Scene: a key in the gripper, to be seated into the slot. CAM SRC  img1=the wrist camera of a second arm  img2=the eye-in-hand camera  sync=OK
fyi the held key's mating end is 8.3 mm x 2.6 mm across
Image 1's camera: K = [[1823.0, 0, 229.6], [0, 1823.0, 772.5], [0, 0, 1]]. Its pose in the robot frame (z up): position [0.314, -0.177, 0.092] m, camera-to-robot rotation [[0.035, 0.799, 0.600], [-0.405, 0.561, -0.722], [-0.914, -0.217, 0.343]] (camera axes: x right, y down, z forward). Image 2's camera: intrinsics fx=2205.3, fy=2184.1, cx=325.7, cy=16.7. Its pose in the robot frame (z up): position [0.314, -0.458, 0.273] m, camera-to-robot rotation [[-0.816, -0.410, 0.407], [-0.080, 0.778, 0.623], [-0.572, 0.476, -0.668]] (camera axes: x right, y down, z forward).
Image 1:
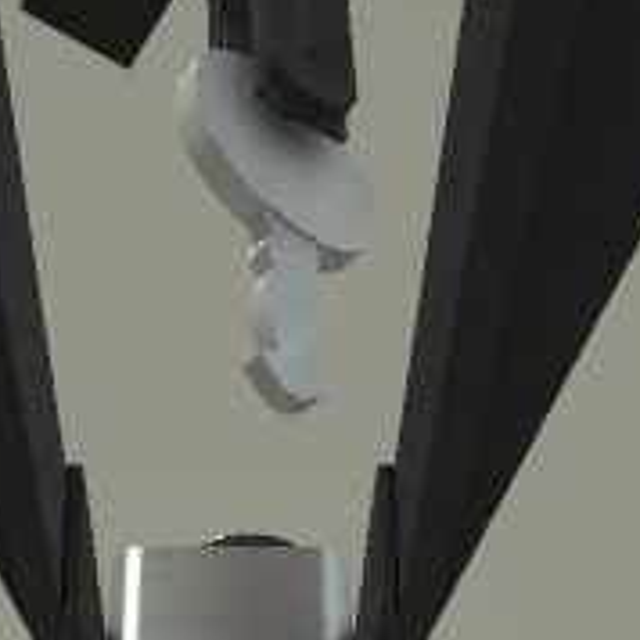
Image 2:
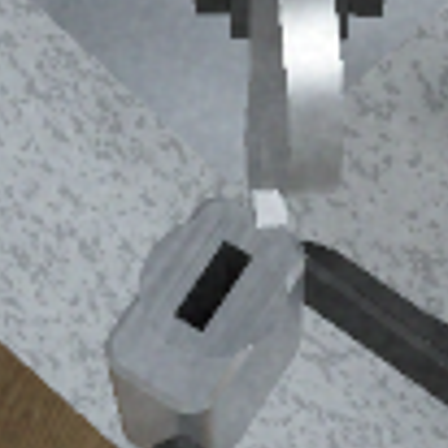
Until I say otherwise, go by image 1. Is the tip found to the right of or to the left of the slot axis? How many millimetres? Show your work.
Tip at (283, 402), slot at (247, 593)
Gap along the axis ≈ 22.8 mm
Pushed straight in, it lands at (288, 564)
Its miss has a component of 41.5 px right
Scale that way ≈ 11.28 px/mm
Offset = 41.5 / 11.28 = 3.7 mm
Answer: right, 3.7 mm
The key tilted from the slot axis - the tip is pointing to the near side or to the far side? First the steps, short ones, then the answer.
Tip at (283, 402)
30 mm back along its center line: (279, 214)
If it were straight, that would be at (278, 226)
The difference has a component of 11.5 px to the near side
At about 8.27 px/mm, that's 11.5 / 8.27 = 1.4 mm
Its tail end leans asin(1.4 / 30) = 3° that way, so its tip points to the far side
Answer: far side
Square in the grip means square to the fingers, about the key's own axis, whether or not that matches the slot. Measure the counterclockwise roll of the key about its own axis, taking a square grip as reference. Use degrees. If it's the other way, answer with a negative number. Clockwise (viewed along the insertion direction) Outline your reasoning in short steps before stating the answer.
Across its tip, its midline runs from (274, 395) to (293, 408)
Square in the fingers, that would run from (272, 396) to (294, 407)
So it's rolled about 9° counterclockwise
Answer: 9
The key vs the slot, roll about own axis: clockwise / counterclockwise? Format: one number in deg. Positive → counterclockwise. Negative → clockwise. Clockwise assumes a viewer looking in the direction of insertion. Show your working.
Across its tip, its midline runs from (274, 395) to (293, 408)
Matched to the slot, that would run from (270, 402) to (296, 402)
So it's rolled about 41° counterclockwise
Answer: 41
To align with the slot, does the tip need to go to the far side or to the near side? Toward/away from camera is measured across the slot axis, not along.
far side
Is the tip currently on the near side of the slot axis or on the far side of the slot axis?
near side
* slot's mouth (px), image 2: (213, 285)
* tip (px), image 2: (264, 192)
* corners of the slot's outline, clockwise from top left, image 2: (224, 239), (253, 257), (201, 332), (172, 315)
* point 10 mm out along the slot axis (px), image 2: (211, 252)
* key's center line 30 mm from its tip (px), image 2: (279, 62)
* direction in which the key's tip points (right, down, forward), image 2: [-0.07, 0.40, 0.91]
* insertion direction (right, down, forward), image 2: [-0.03, 0.42, 0.91]
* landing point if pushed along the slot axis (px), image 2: (264, 274)
